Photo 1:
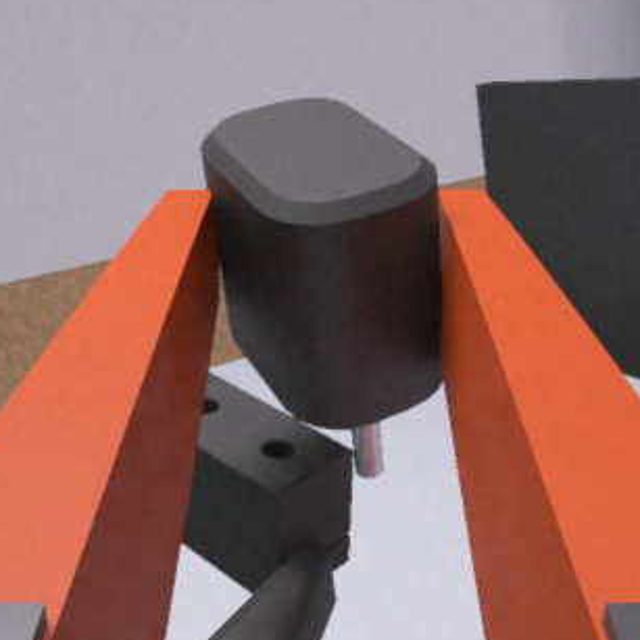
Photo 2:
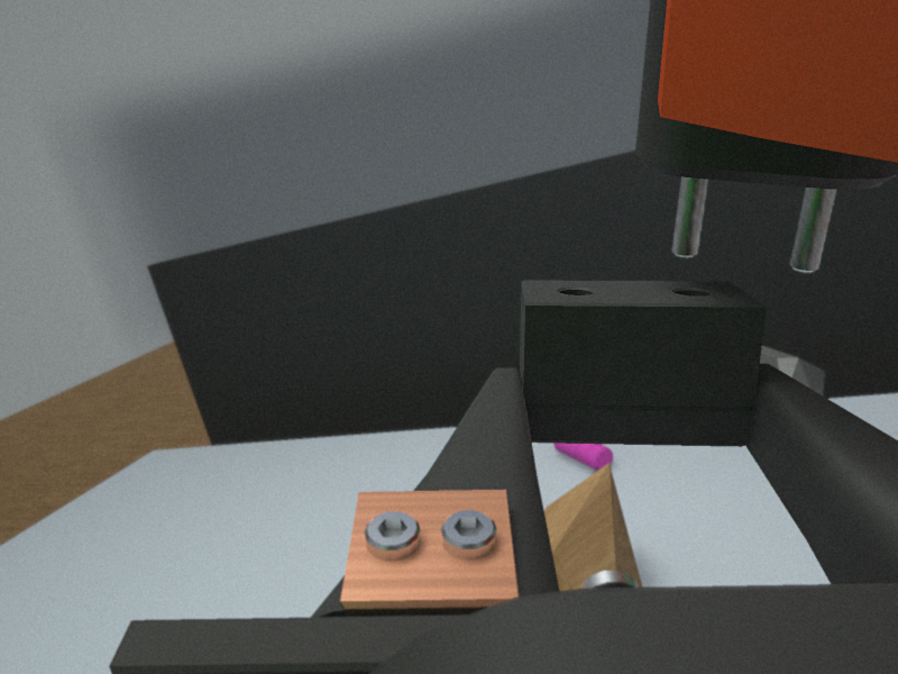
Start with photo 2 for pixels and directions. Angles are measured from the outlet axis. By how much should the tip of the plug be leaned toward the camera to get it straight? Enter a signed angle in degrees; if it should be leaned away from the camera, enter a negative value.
9°

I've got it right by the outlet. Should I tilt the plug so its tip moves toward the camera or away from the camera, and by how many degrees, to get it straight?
Tip toward the camera, 9°

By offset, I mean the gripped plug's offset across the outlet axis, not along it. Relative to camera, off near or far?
Far

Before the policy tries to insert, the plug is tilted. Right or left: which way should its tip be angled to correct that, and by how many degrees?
Right, 3 degrees

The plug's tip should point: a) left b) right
b

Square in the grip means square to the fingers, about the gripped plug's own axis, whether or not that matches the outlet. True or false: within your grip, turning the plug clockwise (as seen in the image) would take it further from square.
False

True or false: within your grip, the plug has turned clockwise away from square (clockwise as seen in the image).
False

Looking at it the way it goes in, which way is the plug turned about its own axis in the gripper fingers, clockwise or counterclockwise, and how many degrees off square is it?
26° counterclockwise

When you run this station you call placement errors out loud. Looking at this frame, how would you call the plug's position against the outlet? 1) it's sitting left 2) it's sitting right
2

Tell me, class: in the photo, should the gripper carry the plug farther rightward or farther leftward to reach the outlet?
It should carry it farther leftward.

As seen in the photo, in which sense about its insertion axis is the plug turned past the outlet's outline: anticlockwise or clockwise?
clockwise

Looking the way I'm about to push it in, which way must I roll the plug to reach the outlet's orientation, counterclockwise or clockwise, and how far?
Counterclockwise, 21°.

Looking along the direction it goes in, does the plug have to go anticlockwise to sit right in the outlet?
Yes
